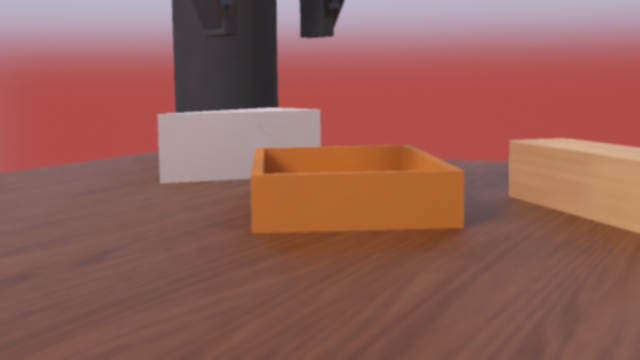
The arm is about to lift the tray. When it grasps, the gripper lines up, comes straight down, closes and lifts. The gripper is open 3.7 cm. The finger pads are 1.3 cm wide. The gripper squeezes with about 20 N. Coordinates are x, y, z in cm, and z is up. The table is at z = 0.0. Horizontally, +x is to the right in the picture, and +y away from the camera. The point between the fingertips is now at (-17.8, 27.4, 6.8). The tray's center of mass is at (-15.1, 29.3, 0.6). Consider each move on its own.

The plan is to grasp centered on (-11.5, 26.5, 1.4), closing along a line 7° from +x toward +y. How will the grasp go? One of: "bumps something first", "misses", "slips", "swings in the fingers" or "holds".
holds

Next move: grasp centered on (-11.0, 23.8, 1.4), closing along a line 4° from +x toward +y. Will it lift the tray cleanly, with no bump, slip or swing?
No.

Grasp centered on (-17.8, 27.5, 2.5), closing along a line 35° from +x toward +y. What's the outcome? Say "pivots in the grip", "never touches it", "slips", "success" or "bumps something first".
never touches it

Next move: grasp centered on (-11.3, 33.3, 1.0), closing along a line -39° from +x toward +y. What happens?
A finger hits the tray on the way in.

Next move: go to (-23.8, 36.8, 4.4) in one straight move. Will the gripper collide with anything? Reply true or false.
false

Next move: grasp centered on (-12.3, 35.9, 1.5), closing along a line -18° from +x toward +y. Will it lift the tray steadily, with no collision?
No.

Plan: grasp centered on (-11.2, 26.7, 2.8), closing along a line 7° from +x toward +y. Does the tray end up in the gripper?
No.

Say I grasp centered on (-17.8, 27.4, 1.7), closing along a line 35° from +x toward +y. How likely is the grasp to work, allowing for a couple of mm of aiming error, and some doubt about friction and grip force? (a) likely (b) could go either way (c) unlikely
b
